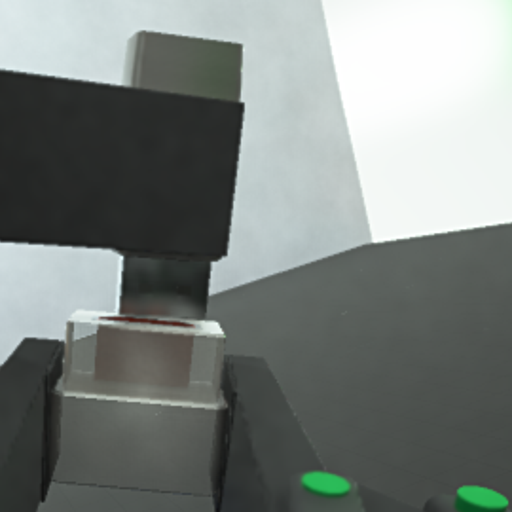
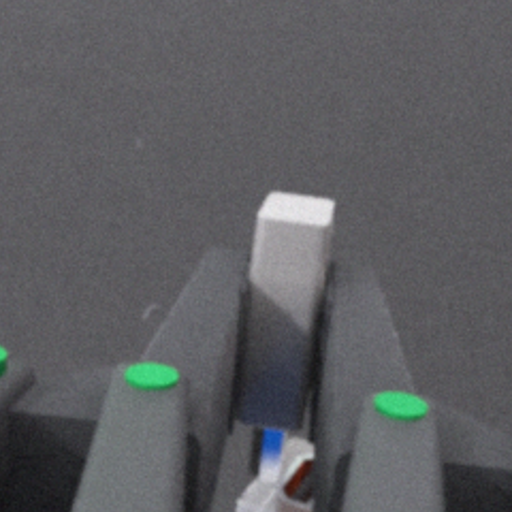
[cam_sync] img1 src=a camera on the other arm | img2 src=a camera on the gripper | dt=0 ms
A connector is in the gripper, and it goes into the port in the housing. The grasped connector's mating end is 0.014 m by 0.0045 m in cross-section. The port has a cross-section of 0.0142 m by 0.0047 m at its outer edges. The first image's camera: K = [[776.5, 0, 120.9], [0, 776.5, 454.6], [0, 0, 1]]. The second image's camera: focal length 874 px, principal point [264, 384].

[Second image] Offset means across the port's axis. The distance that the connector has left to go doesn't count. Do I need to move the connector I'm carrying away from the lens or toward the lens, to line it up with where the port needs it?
I need to move it toward the lens.
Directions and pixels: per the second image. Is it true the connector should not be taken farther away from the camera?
Yes
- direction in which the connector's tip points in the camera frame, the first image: [-0.08, 0.95, 0.31]
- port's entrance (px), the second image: [307, 477]
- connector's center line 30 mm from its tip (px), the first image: [178, 108]
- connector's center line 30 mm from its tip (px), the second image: [290, 270]
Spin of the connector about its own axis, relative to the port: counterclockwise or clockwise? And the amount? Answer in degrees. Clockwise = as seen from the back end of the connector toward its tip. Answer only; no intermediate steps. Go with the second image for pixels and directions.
counterclockwise, 14 degrees
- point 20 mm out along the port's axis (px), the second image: [325, 353]
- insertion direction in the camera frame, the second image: [-0.10, 0.91, 0.41]
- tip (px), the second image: [267, 459]
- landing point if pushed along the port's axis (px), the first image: [158, 316]
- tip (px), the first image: [158, 315]
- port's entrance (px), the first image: [146, 321]
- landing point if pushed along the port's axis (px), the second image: [267, 459]
